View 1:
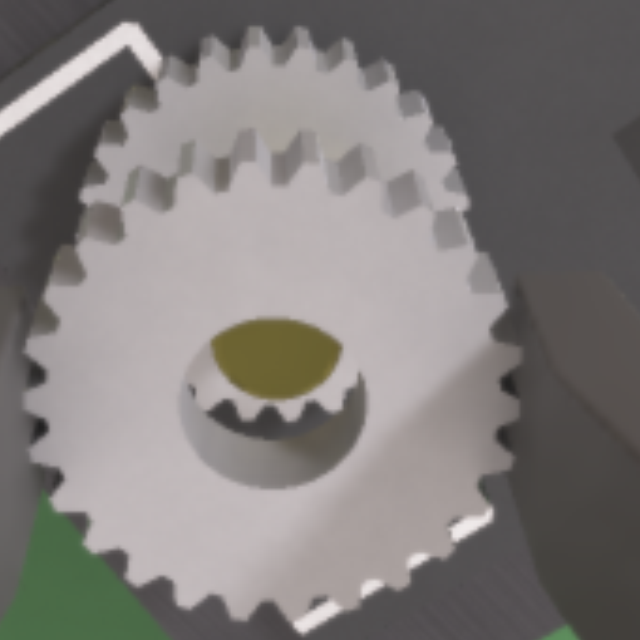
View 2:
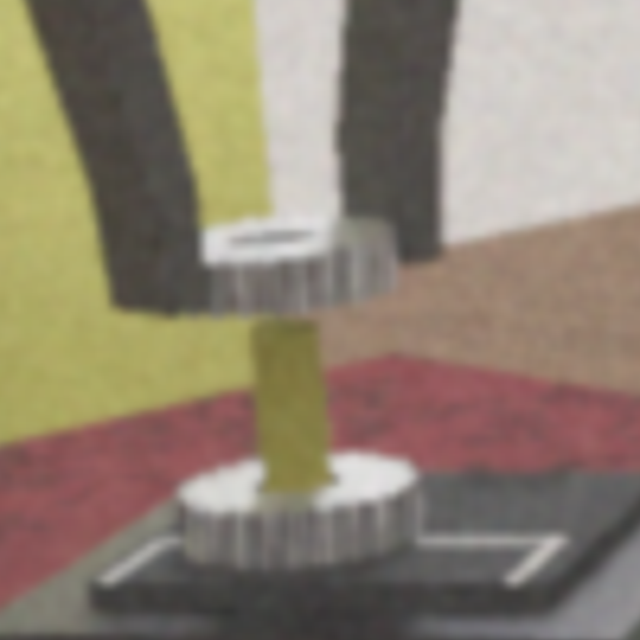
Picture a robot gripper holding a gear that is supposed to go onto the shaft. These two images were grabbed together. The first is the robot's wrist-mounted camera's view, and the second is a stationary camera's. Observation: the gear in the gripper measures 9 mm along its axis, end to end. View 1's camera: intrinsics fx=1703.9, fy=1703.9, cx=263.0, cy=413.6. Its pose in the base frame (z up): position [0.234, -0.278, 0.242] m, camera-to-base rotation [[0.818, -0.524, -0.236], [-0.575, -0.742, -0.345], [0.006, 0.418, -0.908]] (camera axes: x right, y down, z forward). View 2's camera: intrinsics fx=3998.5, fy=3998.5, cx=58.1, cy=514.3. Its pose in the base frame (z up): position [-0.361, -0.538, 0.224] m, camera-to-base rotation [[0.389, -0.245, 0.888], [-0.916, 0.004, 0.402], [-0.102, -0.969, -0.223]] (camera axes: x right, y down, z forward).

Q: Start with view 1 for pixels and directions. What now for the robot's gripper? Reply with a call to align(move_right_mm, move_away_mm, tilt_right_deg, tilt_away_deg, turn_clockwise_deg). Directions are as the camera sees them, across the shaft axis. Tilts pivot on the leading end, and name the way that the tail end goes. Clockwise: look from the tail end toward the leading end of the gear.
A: align(0.5, 0.5, 0, 0, 0)
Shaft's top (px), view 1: x=277, y=344
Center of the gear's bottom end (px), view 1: x=271, y=359
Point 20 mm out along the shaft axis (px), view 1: x=281, y=451
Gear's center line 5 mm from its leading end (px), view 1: x=272, y=384
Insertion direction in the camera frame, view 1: [-0.01, -0.42, 0.91]
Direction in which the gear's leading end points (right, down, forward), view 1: [-0.01, -0.42, 0.91]
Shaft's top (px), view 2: x=283, y=322
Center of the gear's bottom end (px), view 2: x=276, y=294
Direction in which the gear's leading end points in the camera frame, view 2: [0.10, 0.97, 0.22]
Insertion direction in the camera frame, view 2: [0.10, 0.97, 0.22]
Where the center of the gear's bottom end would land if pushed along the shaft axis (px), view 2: x=278, y=323
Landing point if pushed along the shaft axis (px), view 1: x=271, y=338
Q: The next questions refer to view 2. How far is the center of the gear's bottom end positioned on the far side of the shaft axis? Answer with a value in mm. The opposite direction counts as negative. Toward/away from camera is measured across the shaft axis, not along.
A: 0
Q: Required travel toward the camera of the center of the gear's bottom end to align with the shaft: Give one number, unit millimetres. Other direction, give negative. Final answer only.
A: 0
